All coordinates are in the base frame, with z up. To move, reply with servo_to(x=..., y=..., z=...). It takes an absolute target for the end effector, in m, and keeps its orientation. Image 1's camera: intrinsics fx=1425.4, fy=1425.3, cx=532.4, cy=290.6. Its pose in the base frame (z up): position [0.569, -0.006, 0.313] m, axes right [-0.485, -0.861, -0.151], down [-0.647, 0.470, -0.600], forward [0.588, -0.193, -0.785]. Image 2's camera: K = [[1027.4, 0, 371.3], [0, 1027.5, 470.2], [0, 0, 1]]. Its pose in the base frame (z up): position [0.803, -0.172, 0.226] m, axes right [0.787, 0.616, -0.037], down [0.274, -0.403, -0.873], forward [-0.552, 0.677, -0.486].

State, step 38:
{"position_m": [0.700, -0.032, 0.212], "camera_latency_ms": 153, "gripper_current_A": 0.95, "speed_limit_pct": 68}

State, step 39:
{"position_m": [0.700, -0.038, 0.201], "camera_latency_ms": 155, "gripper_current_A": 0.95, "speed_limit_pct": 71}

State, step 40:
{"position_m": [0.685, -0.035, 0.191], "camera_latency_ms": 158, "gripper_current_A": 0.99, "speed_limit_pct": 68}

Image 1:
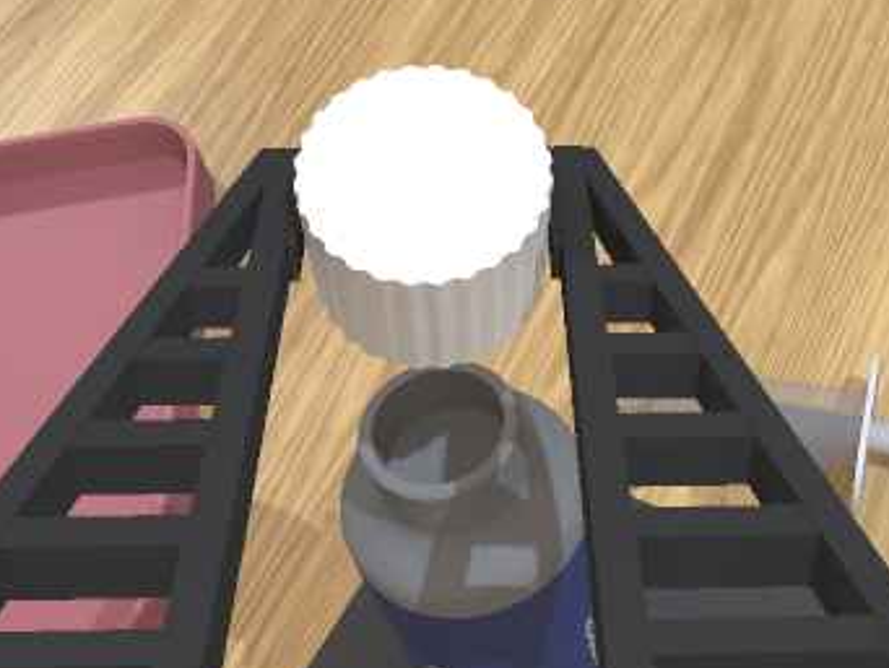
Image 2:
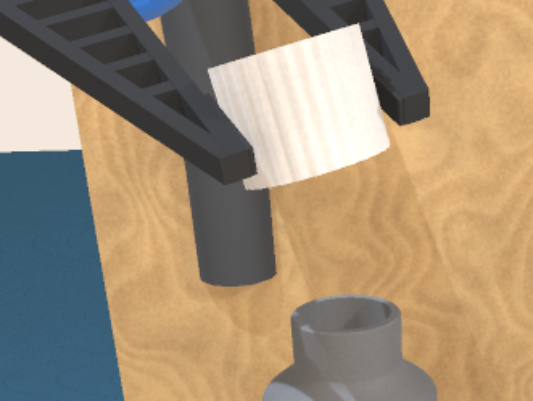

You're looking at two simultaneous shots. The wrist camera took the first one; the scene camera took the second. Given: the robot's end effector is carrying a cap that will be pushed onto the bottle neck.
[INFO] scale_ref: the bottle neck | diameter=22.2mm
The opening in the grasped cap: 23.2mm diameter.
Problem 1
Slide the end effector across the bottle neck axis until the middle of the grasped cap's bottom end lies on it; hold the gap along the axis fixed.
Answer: servo_to(x=0.685, y=-0.029, z=0.191)
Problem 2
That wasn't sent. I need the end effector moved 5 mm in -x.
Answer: servo_to(x=0.680, y=-0.035, z=0.191)
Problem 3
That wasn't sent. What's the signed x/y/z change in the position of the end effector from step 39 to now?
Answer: [-0.015, 0.003, -0.010]
